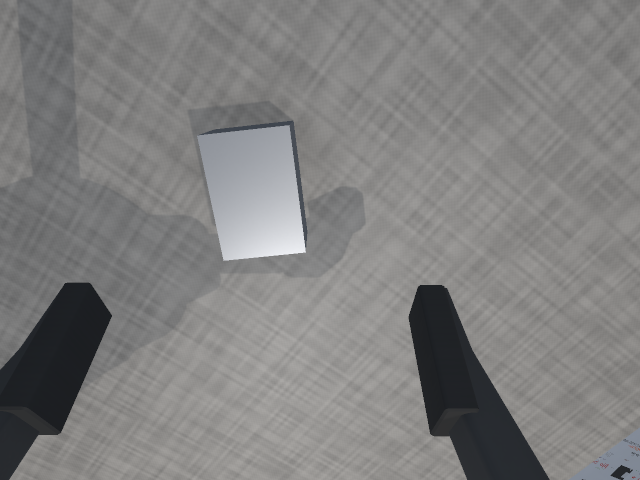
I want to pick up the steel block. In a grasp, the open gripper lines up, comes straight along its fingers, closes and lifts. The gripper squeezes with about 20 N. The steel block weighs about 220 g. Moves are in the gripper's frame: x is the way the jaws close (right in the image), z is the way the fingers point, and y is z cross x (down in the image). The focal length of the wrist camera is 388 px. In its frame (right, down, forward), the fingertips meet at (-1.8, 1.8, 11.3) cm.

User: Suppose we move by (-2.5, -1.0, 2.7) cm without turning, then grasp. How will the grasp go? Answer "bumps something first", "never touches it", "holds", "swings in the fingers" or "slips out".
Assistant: never touches it

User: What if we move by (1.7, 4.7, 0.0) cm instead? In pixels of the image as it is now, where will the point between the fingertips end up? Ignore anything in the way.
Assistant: (315, 373)

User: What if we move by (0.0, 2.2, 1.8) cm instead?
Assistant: (269, 296)
